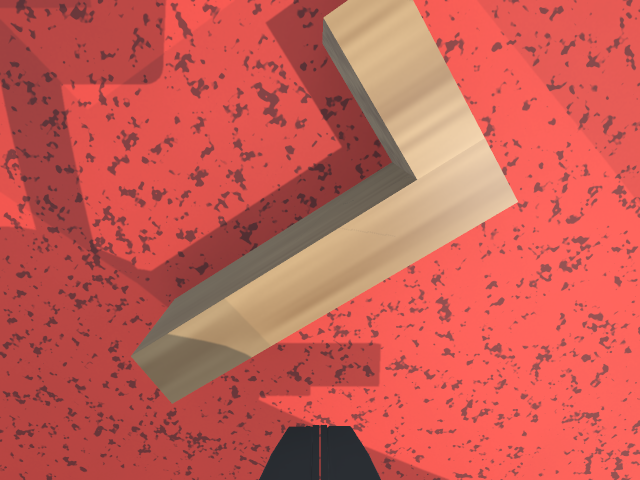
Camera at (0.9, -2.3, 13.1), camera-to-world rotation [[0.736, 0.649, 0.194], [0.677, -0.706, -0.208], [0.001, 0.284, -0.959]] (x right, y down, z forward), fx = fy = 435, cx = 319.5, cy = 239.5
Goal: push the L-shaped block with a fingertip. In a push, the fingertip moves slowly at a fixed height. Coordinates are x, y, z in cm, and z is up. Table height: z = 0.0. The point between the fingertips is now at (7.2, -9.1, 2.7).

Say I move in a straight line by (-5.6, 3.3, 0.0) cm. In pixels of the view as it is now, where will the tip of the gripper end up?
(245, 236)

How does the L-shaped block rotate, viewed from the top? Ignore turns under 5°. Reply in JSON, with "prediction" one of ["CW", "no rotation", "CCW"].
{"prediction": "CW"}
